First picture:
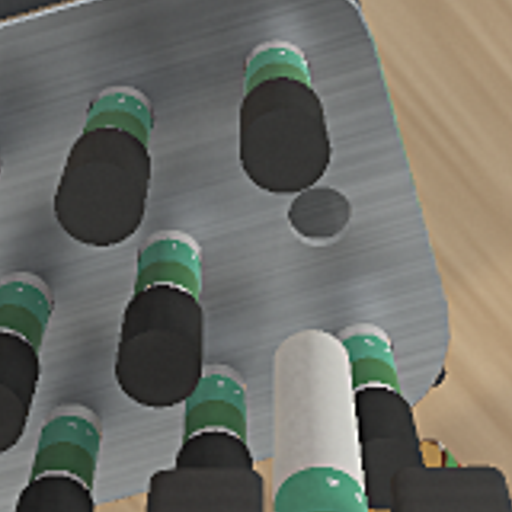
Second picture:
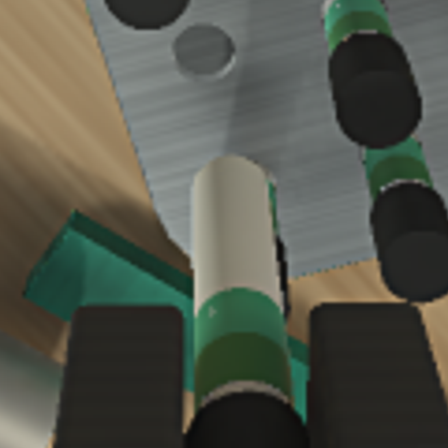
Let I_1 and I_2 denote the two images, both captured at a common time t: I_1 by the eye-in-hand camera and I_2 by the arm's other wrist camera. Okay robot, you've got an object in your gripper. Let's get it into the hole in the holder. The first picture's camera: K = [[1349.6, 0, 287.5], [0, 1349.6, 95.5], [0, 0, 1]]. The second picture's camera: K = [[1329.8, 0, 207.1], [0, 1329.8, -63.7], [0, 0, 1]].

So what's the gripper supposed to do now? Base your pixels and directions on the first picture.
Shift the object 4 mm right. Then push it straight in.
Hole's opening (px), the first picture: (320,216)
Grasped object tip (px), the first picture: (310,360)
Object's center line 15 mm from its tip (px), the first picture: (315,431)
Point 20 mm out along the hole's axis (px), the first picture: (330,277)
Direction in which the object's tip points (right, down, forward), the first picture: [-0.01, -0.30, 0.95]
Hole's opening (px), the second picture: (203,53)
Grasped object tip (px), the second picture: (230,185)
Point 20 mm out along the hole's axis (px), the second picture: (201,113)
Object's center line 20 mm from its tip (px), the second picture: (236,280)
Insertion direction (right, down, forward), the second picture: [0.01, -0.31, 0.95]
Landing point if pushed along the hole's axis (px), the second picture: (228,49)
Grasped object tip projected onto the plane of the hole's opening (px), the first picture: (294,221)
